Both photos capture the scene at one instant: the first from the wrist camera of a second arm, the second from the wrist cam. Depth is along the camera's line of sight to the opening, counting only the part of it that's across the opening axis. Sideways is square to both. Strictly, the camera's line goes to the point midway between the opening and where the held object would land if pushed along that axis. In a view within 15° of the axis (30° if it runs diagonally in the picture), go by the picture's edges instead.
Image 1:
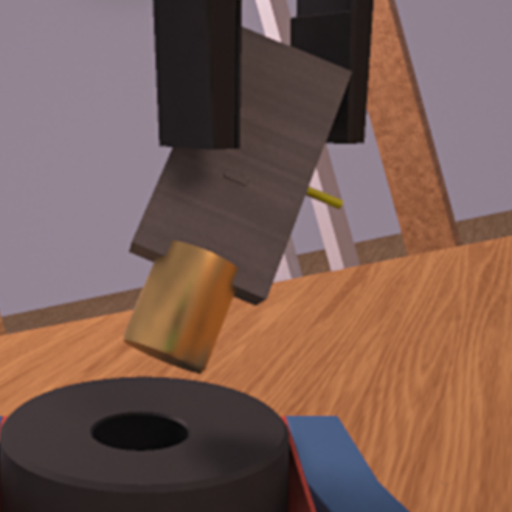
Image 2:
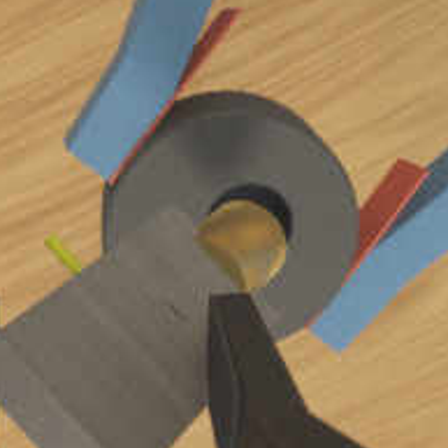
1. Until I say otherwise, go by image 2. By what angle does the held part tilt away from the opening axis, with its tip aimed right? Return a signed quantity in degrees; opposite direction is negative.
30
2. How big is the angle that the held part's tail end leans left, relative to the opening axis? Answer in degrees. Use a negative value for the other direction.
30
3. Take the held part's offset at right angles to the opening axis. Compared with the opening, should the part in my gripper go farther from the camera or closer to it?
It should go farther from the camera.
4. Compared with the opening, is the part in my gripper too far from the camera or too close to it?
It's too close to the camera.
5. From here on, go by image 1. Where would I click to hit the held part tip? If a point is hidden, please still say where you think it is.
(162, 356)
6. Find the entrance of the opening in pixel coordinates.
(140, 430)
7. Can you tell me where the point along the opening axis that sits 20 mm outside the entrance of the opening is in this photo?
(140, 316)
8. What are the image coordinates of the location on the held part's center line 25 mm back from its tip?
(215, 225)
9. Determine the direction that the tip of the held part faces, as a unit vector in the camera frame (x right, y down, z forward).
[-0.38, 0.88, -0.27]
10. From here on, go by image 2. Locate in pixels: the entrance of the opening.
(249, 226)
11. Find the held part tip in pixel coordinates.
(247, 240)
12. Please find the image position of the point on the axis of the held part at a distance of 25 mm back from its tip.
(183, 301)
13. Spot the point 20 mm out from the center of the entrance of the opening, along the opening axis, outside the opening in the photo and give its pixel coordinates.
(267, 270)
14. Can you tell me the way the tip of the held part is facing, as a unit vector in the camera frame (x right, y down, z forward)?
[0.54, -0.28, 0.79]
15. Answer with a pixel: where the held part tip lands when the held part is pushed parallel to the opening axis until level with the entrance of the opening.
(236, 213)
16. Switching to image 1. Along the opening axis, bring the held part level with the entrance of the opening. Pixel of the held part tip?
(162, 431)
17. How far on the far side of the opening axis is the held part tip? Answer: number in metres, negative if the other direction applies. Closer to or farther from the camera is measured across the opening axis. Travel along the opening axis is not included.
0.000
